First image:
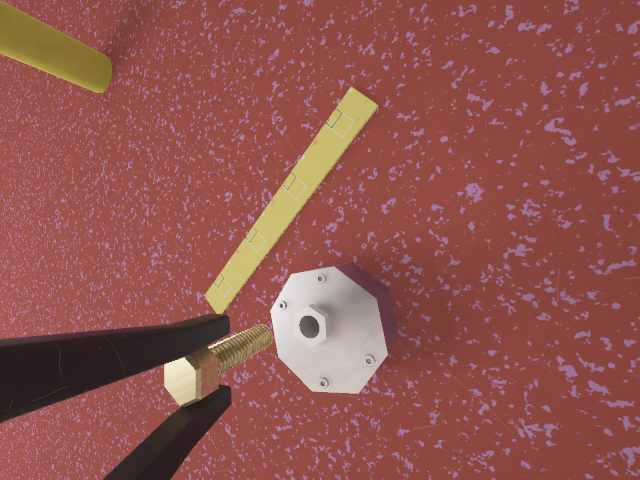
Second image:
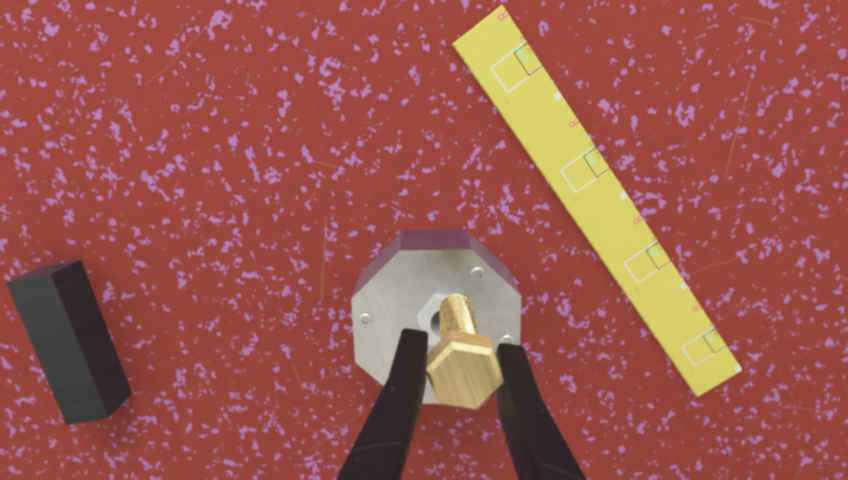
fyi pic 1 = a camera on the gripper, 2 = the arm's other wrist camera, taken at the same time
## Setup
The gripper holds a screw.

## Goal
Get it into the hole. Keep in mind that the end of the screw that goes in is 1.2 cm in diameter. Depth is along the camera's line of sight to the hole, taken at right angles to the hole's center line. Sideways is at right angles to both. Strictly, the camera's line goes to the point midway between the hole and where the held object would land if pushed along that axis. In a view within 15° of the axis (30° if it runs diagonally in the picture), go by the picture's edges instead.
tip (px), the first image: x=263, y=335
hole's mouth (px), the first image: x=309, y=326
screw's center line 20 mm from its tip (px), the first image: x=235, y=350
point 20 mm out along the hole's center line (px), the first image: x=289, y=339
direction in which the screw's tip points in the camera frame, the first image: [0.44, 0.00, 0.90]
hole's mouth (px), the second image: x=446, y=323
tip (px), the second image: x=455, y=309
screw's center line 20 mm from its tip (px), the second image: x=459, y=334
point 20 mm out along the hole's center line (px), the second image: x=448, y=347
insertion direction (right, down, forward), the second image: [0.01, -0.27, 0.96]
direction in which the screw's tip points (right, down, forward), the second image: [0.01, -0.27, 0.96]
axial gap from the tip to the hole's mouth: 20.3 mm
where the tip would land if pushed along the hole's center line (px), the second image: x=453, y=288
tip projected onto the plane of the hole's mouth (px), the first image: x=286, y=323
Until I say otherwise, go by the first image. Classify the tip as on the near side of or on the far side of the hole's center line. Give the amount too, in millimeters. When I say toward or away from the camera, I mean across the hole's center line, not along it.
12.9 mm to the far side
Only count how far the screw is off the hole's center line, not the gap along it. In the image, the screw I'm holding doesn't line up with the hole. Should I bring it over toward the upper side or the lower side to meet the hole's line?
lower
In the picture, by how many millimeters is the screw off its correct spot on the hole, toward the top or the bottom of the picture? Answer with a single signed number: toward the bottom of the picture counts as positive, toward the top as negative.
-7.7 mm
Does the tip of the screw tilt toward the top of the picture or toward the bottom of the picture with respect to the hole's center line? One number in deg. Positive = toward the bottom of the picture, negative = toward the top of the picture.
0
